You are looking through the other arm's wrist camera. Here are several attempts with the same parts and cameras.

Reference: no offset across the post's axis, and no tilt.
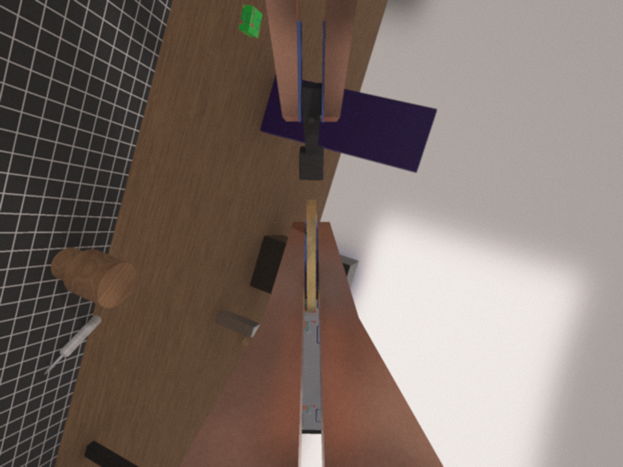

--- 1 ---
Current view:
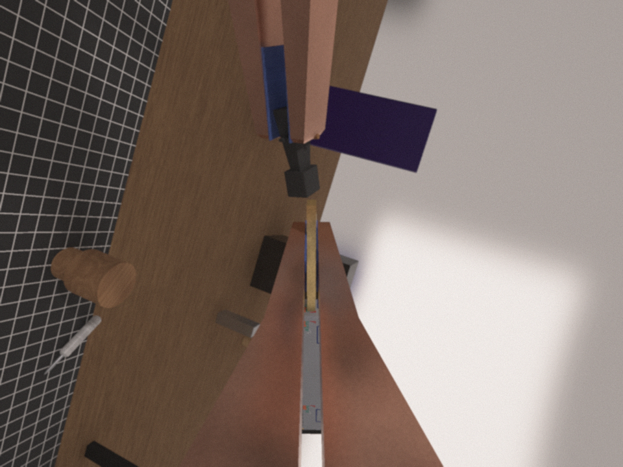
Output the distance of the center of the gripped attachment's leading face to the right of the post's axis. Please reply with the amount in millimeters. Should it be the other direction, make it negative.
-2.8

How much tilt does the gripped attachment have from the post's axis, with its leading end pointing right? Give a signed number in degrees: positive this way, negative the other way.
8

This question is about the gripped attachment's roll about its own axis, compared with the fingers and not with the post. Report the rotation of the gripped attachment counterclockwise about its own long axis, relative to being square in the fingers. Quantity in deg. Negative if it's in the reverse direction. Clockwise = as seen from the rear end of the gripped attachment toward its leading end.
0

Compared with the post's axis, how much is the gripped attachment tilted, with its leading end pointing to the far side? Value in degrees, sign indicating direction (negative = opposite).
-5
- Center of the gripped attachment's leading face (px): [304, 192]
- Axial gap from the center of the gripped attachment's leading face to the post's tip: 4.7 mm

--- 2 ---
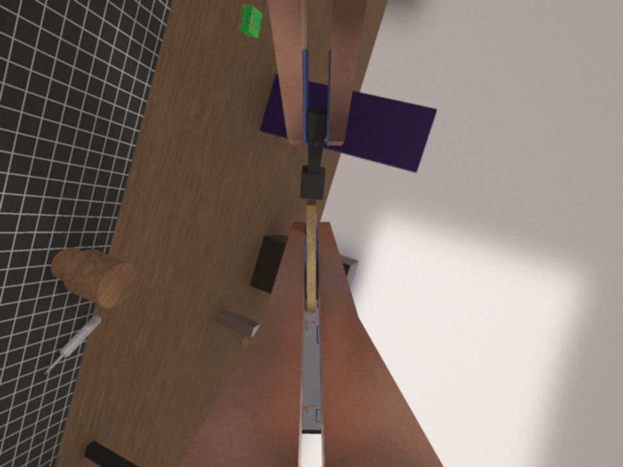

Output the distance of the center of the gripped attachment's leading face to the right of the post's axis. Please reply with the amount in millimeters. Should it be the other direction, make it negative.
0.0

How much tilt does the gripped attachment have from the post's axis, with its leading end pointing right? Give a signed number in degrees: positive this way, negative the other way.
-4

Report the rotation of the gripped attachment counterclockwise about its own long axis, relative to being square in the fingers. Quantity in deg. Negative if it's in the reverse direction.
3

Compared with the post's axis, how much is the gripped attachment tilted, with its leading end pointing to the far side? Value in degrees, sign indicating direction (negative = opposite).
0
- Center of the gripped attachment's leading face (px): [311, 194]
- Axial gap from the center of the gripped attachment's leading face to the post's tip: 3.2 mm

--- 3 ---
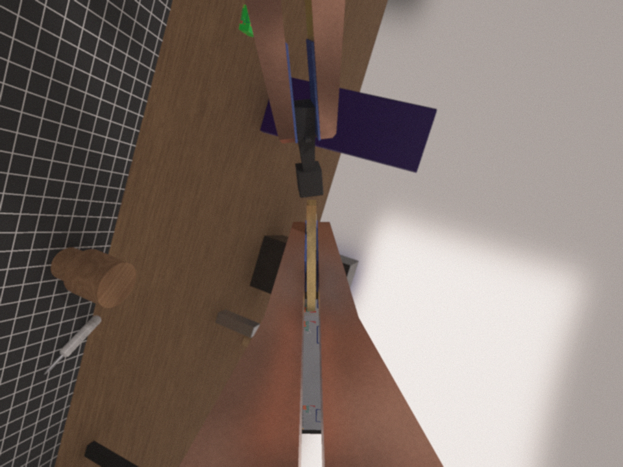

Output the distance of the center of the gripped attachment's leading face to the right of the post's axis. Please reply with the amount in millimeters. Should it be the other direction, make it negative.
-0.5

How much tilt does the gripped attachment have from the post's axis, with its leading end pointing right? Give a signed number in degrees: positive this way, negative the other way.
5

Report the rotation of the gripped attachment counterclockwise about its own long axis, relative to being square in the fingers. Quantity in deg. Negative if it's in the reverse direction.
0

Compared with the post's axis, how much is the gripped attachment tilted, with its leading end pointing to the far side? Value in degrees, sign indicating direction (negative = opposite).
2
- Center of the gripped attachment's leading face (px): [310, 191]
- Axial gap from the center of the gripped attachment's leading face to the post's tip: 6.2 mm

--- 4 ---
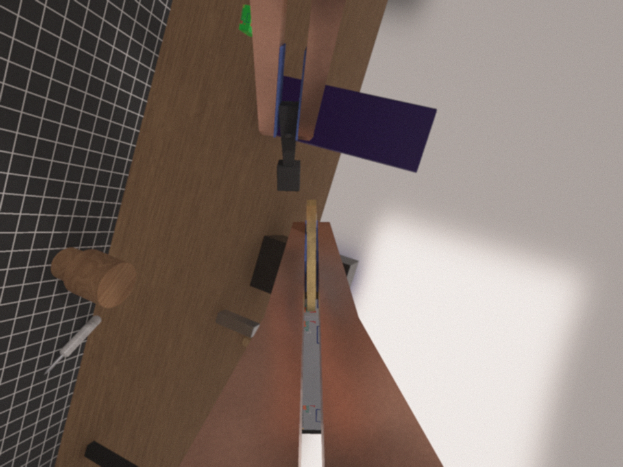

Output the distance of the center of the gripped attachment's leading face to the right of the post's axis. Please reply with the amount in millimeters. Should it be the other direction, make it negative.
-9.0

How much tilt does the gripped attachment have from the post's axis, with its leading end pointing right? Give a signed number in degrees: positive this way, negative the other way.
-2

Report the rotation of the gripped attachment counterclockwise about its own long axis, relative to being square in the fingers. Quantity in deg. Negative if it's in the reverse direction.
1

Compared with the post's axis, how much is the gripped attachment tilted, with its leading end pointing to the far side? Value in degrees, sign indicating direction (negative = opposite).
-3
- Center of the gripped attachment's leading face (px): [288, 187]
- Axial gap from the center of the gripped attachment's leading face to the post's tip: 4.0 mm

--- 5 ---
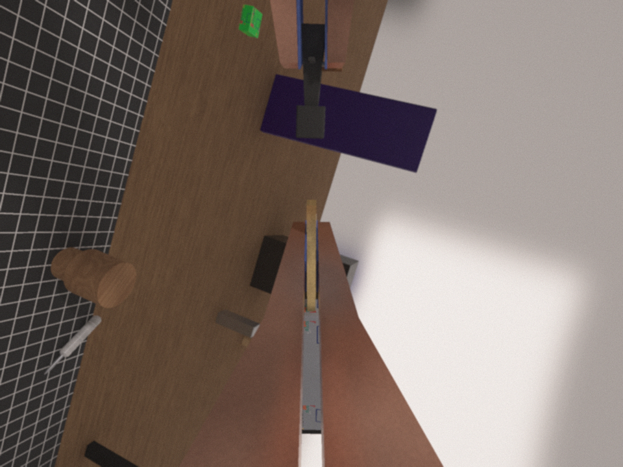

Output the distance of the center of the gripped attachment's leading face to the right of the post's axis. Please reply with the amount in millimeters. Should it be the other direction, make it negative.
-0.5

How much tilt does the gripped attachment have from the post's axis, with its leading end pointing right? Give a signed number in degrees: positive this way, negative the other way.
-2

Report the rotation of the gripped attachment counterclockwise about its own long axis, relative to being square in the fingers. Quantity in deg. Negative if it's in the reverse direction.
0

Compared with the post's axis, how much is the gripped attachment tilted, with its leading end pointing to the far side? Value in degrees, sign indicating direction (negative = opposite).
-13
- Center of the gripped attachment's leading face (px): [310, 137]
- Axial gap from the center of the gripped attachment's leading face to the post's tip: 28.8 mm

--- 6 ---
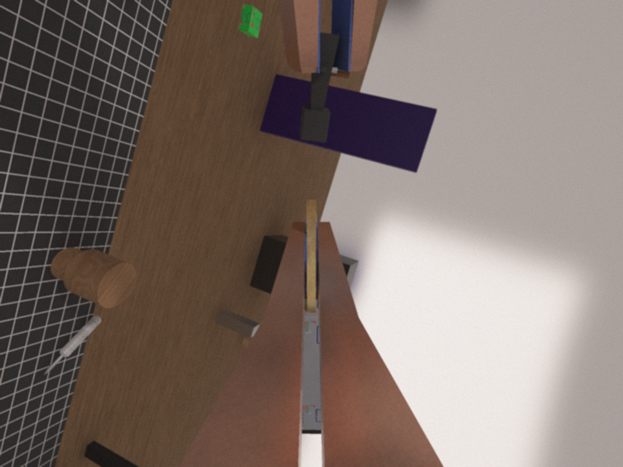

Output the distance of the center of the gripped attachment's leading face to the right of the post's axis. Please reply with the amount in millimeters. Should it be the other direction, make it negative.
0.2

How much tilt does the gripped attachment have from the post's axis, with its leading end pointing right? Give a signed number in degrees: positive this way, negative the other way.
-7

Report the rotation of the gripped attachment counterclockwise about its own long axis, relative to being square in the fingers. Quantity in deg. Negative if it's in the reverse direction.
-16

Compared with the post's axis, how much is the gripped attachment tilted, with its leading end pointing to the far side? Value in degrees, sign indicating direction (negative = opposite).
-2
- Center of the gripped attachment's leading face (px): [312, 137]
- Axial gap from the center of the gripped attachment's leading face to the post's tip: 27.1 mm

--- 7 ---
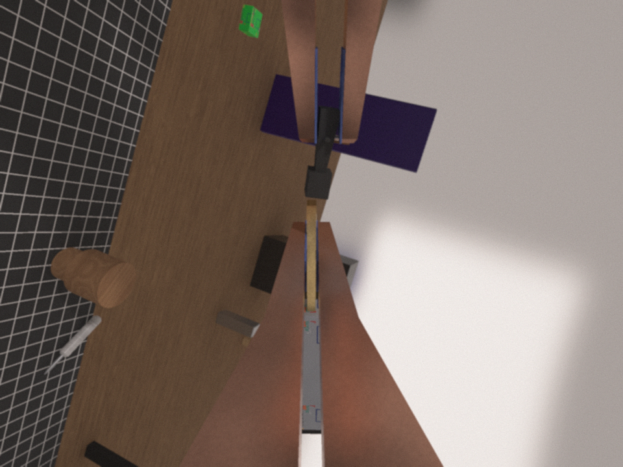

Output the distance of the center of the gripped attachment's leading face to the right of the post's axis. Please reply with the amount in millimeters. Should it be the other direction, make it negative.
1.7

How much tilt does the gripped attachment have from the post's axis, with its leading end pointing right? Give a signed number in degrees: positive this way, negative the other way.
-8

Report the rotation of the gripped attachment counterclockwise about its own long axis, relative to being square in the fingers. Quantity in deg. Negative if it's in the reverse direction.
4

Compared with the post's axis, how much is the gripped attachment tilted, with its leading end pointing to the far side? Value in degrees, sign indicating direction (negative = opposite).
-7
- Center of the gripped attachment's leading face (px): [315, 194]
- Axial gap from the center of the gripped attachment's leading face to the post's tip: 4.0 mm
